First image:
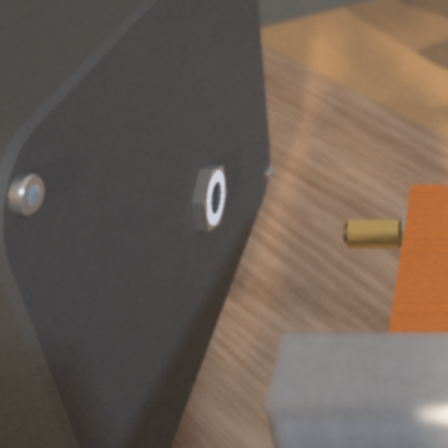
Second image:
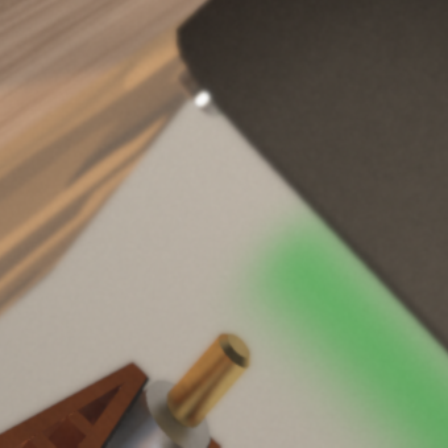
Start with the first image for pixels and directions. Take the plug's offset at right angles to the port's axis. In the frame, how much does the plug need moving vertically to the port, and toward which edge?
5.1 mm, toward the top edge
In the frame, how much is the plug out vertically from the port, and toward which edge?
5.1 mm, toward the bottom edge
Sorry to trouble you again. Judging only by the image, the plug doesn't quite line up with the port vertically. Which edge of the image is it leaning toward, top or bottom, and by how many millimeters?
Bottom, 5.1 mm
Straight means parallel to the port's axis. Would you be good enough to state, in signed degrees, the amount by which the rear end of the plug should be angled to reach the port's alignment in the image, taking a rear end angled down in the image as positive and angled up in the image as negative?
+4°
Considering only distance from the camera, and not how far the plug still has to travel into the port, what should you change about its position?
Move it closer to the camera
